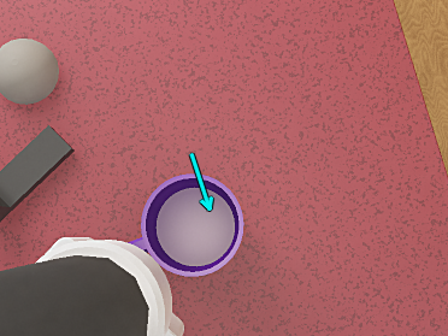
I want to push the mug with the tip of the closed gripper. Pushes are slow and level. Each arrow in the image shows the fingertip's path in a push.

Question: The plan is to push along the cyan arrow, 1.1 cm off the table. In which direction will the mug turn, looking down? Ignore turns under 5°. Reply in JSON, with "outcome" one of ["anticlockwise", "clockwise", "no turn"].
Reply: {"outcome": "clockwise"}
